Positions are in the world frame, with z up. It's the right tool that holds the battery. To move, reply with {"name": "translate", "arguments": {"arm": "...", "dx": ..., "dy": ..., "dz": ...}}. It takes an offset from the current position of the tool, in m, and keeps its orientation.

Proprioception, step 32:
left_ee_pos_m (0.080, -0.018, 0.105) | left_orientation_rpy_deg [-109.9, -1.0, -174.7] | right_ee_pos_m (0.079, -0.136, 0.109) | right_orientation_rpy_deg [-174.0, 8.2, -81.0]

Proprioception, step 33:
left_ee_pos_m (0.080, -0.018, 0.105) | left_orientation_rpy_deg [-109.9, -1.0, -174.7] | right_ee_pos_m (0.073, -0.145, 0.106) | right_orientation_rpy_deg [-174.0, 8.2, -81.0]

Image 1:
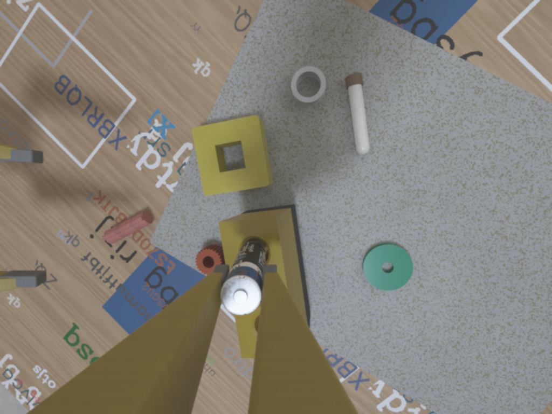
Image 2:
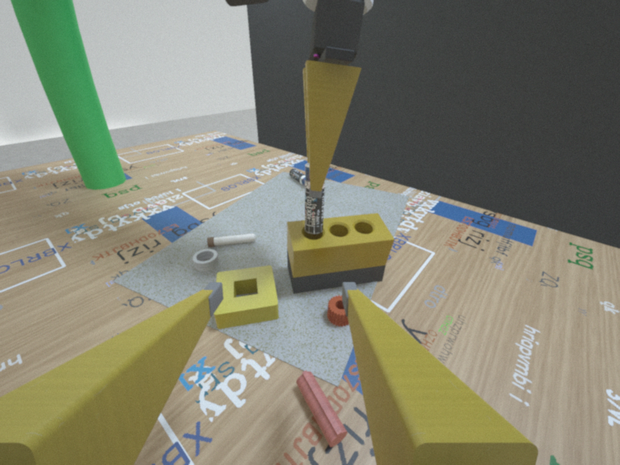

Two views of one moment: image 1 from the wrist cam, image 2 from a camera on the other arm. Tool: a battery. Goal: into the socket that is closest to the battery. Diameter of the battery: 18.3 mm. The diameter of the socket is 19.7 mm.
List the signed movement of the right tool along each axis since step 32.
(-0.006, -0.009, -0.003)

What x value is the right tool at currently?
0.073 m
